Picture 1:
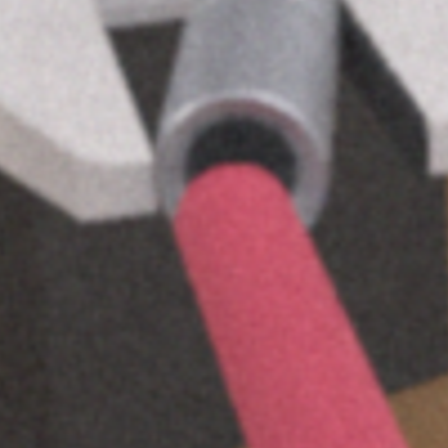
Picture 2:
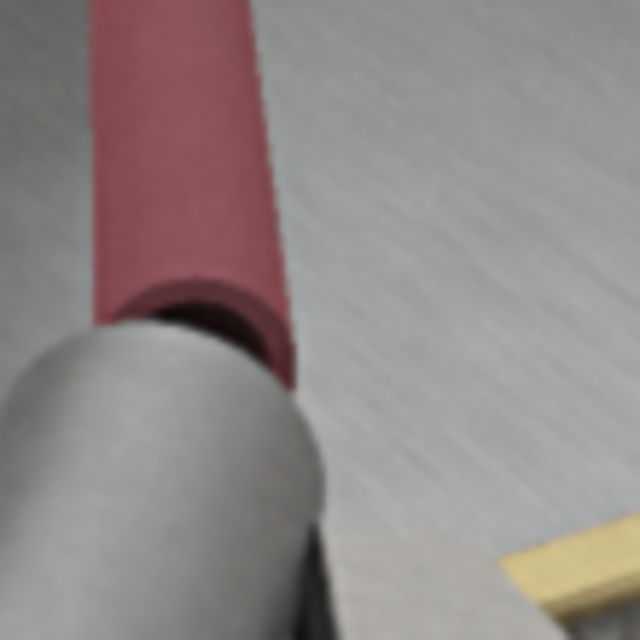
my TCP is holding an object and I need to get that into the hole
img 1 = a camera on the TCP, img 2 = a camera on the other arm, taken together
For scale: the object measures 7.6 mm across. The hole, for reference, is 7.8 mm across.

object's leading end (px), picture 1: (234, 220)
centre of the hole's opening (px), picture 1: (240, 176)
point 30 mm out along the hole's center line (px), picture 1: (210, 365)
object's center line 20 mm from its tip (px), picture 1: (284, 344)
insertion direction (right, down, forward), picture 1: [0.00, -0.39, 0.92]
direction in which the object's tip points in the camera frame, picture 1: [-0.20, -0.37, 0.90]
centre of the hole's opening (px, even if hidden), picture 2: (157, 472)
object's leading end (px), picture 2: (195, 370)
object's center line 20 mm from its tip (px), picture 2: (180, 155)
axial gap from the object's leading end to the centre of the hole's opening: 8.0 mm
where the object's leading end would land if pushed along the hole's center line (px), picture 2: (155, 473)
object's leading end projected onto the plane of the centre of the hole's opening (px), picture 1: (241, 176)

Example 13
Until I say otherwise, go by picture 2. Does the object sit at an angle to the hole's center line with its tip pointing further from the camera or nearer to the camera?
nearer

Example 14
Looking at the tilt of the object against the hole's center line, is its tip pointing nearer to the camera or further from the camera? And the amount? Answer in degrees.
4 degrees nearer

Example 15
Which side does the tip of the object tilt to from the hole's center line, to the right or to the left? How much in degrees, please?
11 degrees right

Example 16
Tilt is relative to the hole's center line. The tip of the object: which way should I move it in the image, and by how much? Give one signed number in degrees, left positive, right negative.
11°
